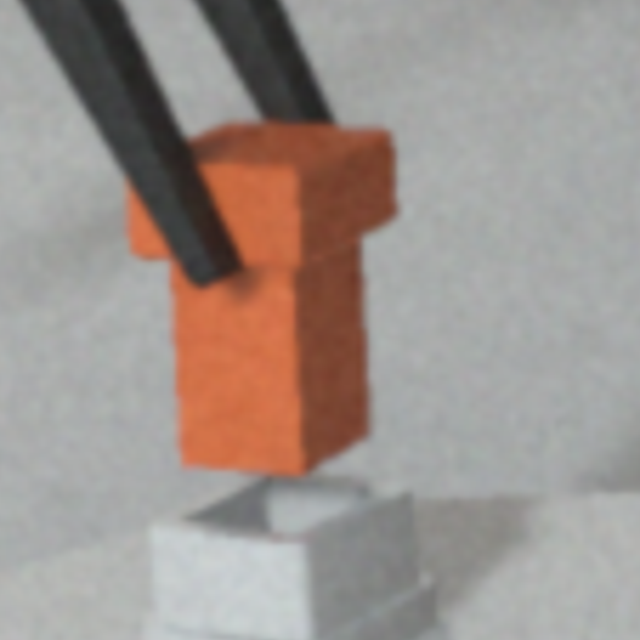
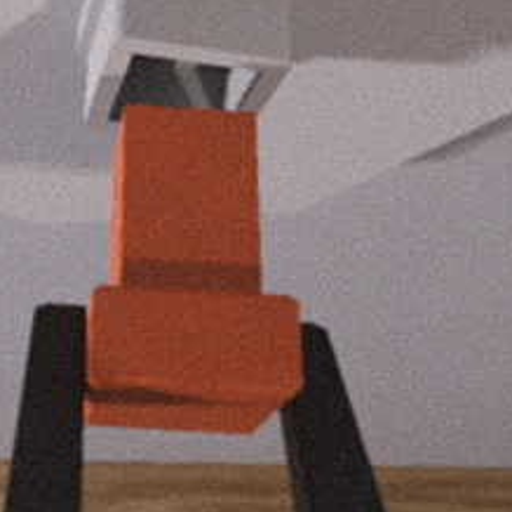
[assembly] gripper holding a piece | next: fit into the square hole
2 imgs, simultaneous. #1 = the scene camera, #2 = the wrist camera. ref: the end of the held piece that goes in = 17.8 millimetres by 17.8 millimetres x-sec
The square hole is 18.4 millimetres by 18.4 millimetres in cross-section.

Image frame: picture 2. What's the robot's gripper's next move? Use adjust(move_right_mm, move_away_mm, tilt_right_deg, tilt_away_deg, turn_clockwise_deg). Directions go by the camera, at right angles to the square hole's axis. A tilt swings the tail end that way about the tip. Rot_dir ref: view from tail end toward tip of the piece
adjust(-0.1, 0.0, -1, -1, 7)
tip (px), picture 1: [277, 452]
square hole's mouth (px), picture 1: [280, 505]
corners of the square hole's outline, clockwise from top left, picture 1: [178, 520], [266, 476], [381, 490], [295, 535]
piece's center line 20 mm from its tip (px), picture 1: [269, 296]
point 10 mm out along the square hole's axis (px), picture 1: [274, 427]
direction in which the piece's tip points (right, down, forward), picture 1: [0.05, 1.00, 0.02]
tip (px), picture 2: [180, 138]
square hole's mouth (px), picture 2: [180, 97]
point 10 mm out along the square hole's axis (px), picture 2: [179, 158]
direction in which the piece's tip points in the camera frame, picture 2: [0.05, -0.93, 0.37]
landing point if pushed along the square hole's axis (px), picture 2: [181, 97]
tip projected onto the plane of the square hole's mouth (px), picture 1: [281, 505]
